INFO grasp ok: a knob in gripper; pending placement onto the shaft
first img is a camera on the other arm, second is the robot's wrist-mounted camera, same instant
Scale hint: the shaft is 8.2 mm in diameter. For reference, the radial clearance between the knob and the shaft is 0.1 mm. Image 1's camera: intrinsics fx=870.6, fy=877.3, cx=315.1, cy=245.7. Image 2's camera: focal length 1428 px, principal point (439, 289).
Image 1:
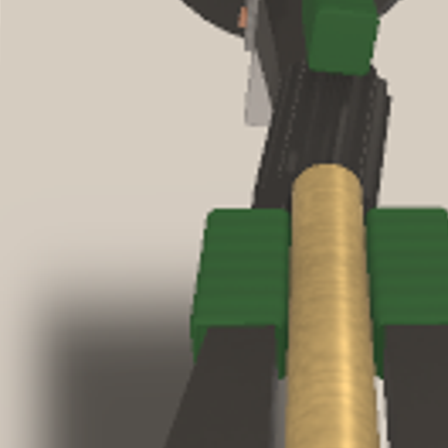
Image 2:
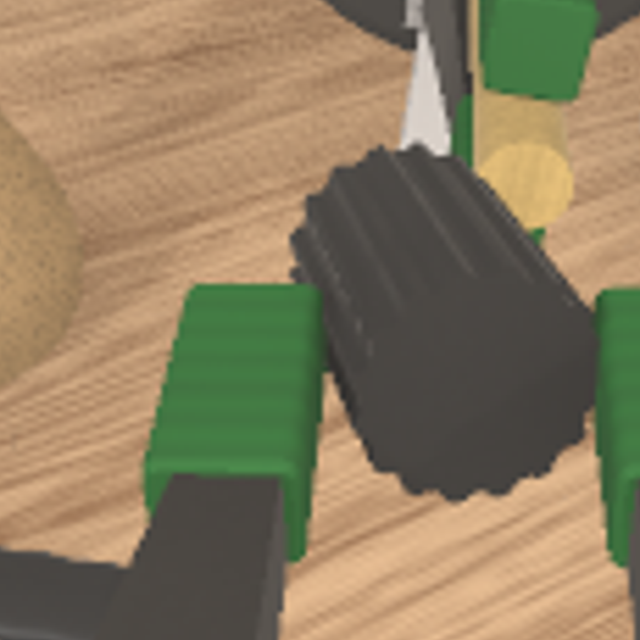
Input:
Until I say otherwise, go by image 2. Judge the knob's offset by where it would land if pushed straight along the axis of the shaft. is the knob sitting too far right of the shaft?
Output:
no
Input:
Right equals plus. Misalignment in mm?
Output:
-10 mm
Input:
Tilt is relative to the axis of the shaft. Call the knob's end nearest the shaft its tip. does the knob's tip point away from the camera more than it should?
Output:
yes
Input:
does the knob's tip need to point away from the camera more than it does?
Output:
no
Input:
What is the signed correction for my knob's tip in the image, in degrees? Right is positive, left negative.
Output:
16°
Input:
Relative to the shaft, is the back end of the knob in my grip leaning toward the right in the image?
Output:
Yes
